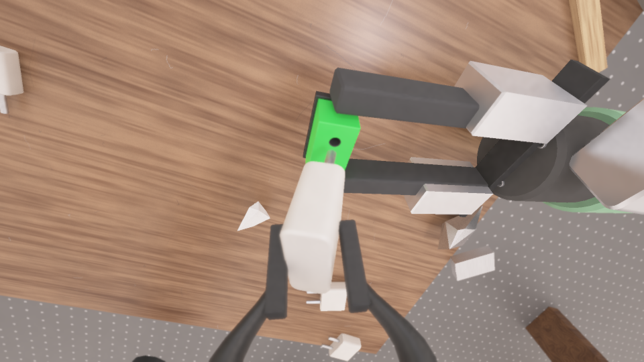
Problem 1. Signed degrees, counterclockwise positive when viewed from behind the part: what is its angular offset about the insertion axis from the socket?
+12
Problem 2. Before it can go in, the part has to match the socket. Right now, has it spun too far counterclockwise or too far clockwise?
counterclockwise
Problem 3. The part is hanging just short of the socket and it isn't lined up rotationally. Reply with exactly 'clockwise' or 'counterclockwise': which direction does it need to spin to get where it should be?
clockwise
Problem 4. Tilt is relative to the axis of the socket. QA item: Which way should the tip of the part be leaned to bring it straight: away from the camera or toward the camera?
The tip should be leaned 3° toward the camera.
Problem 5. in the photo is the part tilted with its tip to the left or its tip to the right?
right
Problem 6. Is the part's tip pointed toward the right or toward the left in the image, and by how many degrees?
Toward the right, 11°
